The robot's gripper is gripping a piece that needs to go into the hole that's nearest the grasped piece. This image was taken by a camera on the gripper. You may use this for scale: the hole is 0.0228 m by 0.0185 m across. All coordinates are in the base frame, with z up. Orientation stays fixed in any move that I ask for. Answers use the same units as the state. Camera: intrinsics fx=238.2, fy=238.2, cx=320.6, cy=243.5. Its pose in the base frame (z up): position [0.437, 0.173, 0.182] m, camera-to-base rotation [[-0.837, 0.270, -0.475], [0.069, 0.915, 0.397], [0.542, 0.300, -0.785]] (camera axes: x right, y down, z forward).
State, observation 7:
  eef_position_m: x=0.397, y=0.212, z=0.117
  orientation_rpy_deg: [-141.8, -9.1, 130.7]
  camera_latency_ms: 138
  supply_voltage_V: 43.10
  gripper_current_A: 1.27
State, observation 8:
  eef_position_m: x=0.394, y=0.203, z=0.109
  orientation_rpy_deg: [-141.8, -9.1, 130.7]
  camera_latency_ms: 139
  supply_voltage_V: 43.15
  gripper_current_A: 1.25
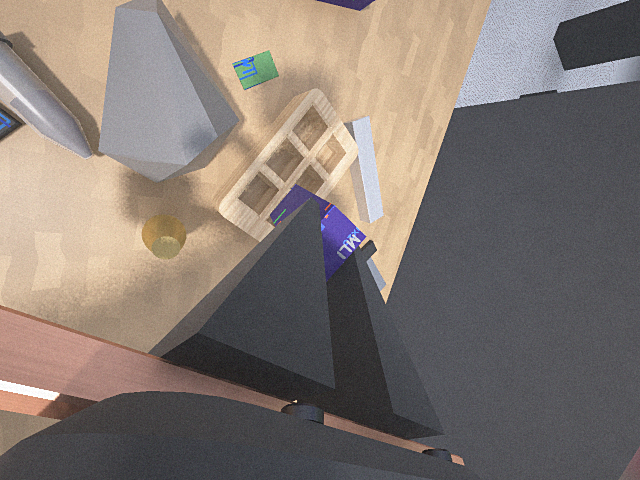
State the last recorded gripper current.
1.25 A
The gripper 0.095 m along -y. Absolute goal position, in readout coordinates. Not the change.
x=0.394, y=0.108, z=0.109
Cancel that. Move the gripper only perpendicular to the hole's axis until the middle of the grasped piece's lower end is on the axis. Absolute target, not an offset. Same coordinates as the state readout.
x=0.396, y=0.201, z=0.109
